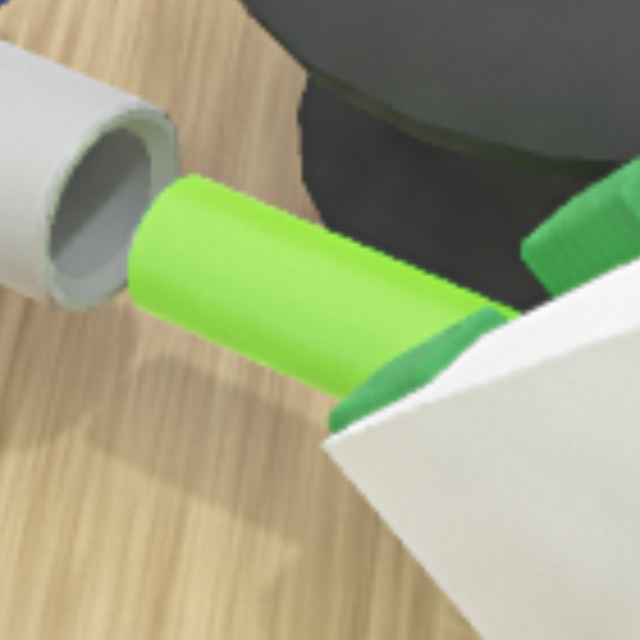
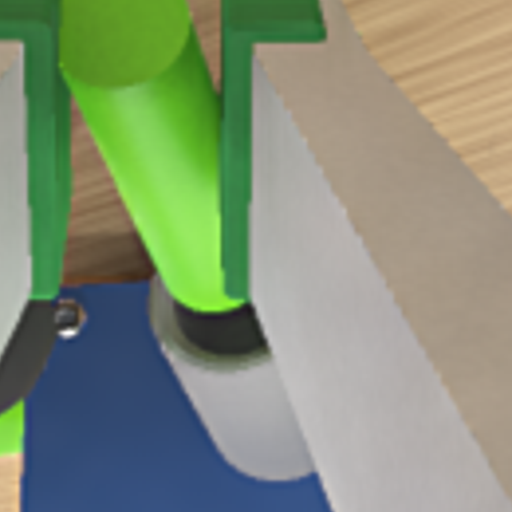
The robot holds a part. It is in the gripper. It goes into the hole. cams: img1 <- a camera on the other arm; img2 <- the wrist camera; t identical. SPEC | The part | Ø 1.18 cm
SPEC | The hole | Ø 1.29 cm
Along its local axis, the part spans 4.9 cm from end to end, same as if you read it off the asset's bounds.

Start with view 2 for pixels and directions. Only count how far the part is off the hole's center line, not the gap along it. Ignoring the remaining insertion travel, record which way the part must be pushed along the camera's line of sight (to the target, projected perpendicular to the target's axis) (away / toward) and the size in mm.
Toward, 2.5 mm
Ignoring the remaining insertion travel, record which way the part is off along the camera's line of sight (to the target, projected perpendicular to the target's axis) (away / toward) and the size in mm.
Away, 2.5 mm
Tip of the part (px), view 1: x=174, y=244
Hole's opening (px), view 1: x=113, y=210
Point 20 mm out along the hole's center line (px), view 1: x=319, y=300
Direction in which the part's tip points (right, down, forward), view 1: [-0.87, -0.36, 0.33]
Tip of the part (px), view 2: x=215, y=260
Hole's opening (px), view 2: x=230, y=296
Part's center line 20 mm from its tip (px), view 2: x=182, y=180
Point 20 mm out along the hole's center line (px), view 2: x=199, y=222
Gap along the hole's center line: 4.9 mm
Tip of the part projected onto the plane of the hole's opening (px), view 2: x=222, y=277
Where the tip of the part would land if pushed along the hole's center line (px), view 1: x=125, y=223
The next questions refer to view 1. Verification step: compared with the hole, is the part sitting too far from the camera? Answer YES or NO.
YES
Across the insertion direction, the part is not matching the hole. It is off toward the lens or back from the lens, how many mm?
Back from the lens, 2.4 mm.
